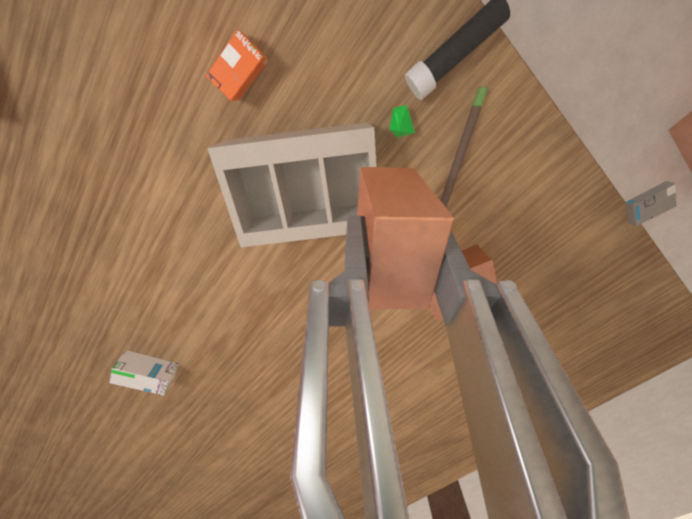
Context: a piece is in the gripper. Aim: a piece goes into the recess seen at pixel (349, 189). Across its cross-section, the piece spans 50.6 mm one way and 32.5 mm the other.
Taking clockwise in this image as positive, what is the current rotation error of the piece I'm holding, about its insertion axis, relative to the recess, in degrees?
+8.2°

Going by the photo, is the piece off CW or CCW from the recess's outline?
It's off 8.2° CW.

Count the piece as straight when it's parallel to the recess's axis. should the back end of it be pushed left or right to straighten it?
right

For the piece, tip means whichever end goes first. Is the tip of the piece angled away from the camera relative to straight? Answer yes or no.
no

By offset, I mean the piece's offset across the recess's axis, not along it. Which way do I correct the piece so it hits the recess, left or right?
left

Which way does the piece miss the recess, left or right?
right

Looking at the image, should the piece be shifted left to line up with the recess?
Yes
